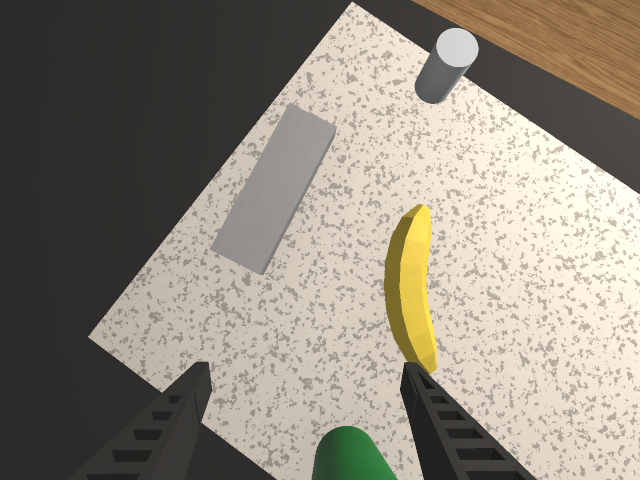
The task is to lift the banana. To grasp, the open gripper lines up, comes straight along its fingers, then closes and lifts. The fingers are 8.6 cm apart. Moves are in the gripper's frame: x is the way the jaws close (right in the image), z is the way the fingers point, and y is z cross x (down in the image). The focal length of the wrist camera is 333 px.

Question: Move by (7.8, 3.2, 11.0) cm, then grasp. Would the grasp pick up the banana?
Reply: Yes.
